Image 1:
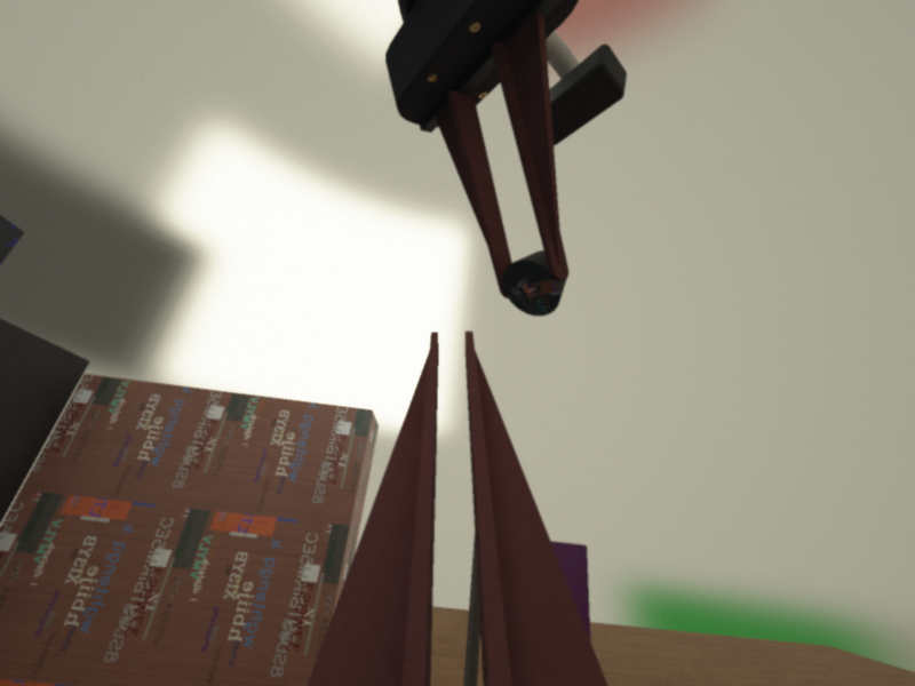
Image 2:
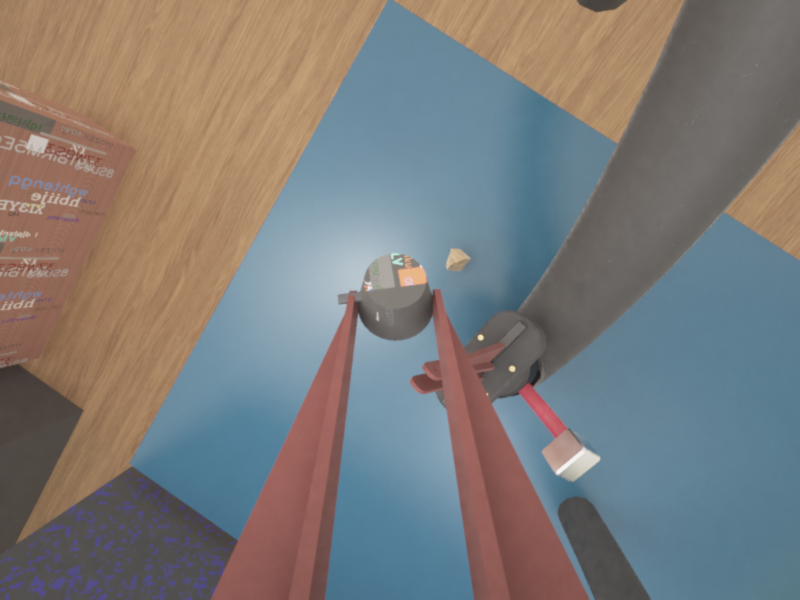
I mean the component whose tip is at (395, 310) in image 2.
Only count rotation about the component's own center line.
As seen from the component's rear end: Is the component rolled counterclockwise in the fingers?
Yes
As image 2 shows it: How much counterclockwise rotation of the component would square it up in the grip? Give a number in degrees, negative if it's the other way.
-8
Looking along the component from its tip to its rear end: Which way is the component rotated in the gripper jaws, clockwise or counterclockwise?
Clockwise
